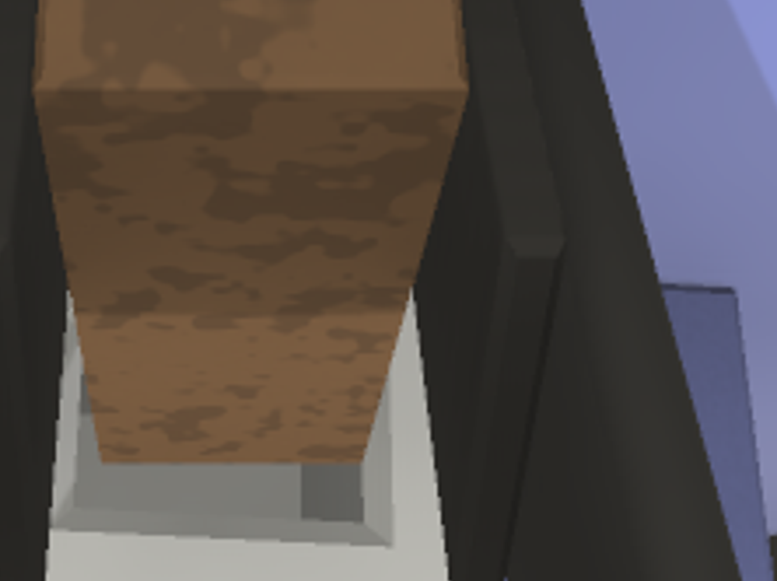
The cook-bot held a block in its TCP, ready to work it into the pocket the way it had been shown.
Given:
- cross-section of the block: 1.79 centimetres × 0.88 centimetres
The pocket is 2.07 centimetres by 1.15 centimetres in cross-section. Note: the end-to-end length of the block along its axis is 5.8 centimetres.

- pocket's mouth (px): [224, 425]
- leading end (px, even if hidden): [230, 400]
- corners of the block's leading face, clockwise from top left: [111, 344], [349, 344], [355, 458], [107, 458]
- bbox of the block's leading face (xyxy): [107, 344, 355, 458]
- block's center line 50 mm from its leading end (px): [245, 73]
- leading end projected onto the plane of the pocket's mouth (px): [225, 409]

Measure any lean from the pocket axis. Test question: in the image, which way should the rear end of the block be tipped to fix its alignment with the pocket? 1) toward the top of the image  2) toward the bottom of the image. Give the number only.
2

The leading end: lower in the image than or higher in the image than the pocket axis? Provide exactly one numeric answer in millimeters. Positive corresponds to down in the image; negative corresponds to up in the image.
-1

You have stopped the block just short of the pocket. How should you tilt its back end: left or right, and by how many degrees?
Right, 7°

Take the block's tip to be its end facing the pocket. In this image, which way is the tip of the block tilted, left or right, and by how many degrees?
Right, 7 degrees
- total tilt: 9°
